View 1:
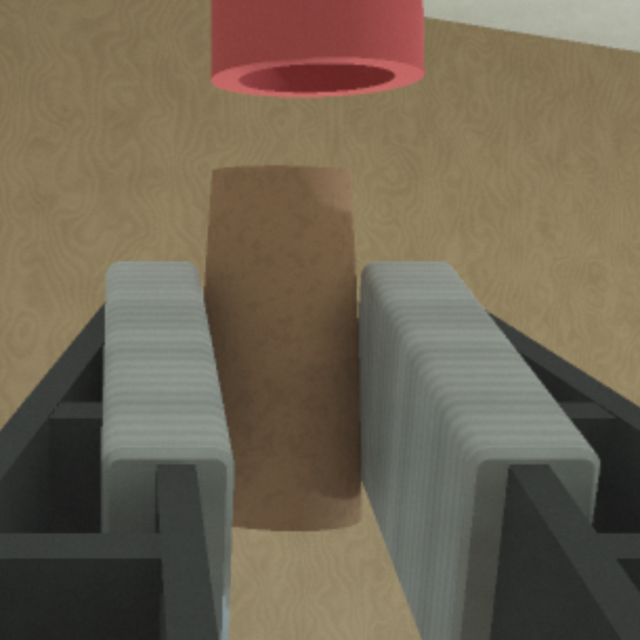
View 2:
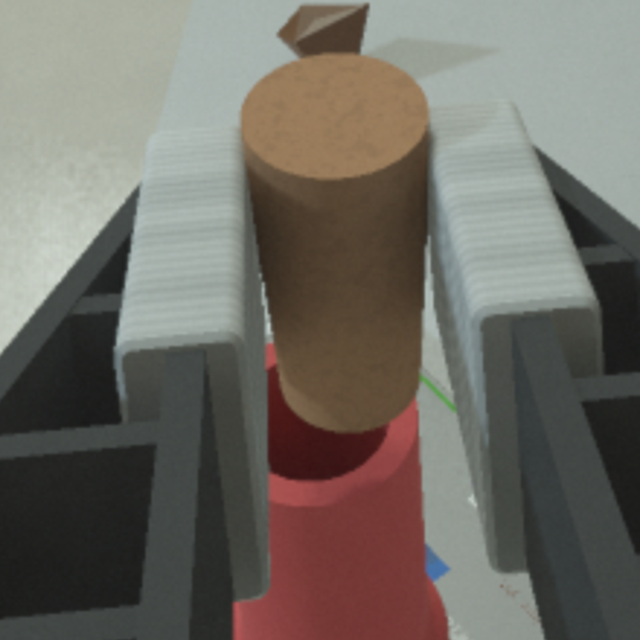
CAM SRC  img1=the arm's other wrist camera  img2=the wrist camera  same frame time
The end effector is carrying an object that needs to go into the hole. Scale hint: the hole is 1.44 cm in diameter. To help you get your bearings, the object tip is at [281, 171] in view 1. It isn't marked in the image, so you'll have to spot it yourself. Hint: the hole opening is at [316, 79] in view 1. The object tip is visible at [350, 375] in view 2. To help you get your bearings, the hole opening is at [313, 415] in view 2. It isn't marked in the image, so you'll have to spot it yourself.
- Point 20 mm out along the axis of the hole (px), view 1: [318, 293]
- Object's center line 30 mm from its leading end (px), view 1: [276, 506]
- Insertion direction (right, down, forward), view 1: [0.00, -1.00, 0.07]
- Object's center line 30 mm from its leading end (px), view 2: [334, 119]
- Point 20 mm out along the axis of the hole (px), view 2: [297, 269]
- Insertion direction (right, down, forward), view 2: [0.07, 0.80, 0.59]
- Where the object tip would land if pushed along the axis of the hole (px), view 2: [356, 438]
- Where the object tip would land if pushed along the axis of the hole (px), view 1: [280, 72]

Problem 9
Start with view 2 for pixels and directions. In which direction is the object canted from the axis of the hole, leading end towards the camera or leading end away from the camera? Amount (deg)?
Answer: Towards, 1.9°

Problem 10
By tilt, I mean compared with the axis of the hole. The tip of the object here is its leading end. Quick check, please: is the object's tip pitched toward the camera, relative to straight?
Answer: Yes

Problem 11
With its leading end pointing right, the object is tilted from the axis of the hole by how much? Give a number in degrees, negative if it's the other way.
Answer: -1.0

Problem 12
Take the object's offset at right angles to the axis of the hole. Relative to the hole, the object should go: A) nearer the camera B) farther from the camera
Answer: B

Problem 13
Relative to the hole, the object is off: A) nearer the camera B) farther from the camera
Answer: A

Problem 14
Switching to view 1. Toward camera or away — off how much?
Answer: 4 mm toward the camera.

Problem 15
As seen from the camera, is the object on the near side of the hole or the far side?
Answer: near

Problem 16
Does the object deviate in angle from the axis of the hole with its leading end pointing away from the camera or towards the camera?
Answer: Towards
